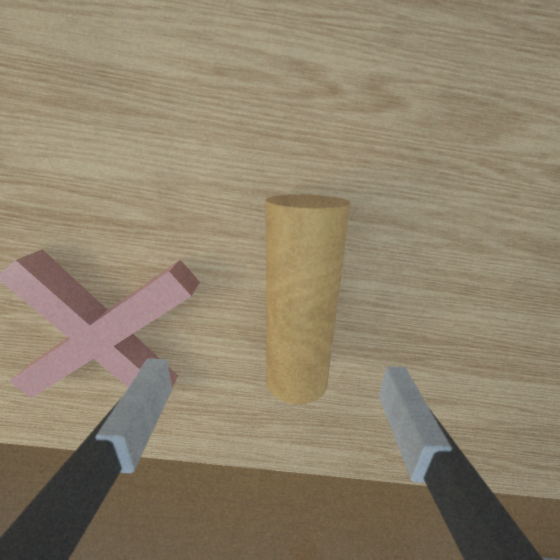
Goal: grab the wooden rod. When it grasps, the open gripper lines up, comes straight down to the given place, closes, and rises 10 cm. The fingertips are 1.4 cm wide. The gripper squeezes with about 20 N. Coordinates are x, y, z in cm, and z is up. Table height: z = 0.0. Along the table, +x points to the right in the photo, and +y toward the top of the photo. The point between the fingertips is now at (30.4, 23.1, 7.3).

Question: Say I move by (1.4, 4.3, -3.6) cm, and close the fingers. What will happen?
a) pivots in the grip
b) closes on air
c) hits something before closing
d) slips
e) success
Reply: d
